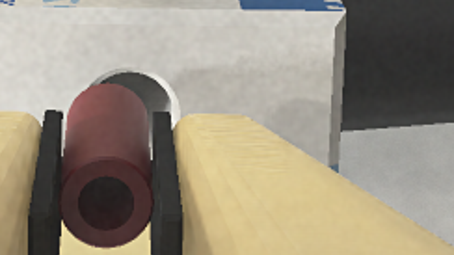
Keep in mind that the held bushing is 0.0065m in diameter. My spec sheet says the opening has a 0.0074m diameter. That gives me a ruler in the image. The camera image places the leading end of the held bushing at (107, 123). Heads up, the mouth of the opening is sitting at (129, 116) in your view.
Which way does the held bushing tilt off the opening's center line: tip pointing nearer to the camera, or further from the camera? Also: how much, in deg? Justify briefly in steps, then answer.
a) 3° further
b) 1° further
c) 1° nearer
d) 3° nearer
If it were straight, the held bushing would be seen about 21° from end-on
It's seen about 18° from end-on
Its back end leans 21 - 18 = 3° nearer to the camera, so its tip points further from the camera
Final answer: a
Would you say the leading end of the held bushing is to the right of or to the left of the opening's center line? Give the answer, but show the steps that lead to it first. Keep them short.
Tip at (107, 123), opening at (129, 116)
Gap along the axis ≈ 6.3 mm
Pushed straight in, it lands at (107, 95)
Its miss has a component of 21.2 px to the left
Scale that way ≈ 11.95 px/mm
Offset = 21.2 / 11.95 = 1.8 mm
Final answer: left
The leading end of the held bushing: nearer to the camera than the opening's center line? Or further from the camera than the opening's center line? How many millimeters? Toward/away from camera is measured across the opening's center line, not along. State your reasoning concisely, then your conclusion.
Tip at (107, 123), opening at (129, 116)
Gap along the axis ≈ 6.3 mm
Pushed straight in, it lands at (107, 95)
Its miss has a component of 21.4 px nearer to the camera
Scale that way ≈ 11.33 px/mm
Offset = 21.4 / 11.33 = 1.9 mm
Final answer: nearer, 1.9 mm
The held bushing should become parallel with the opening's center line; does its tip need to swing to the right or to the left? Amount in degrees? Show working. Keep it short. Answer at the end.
Tip at (107, 123)
10 mm back along its center line: (106, 166)
If it were straight, that would be at (107, 174)
The difference has a component of 0.2 px to the left
At about 13.79 px/mm, that's 0.2 / 13.79 = 0.0 mm
Its back end leans asin(0.0 / 10) = 0° that way
Final answer: 0°
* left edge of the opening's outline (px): (85, 116)
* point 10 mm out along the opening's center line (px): (130, 163)
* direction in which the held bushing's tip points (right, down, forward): [-0.02, -0.13, 0.99]
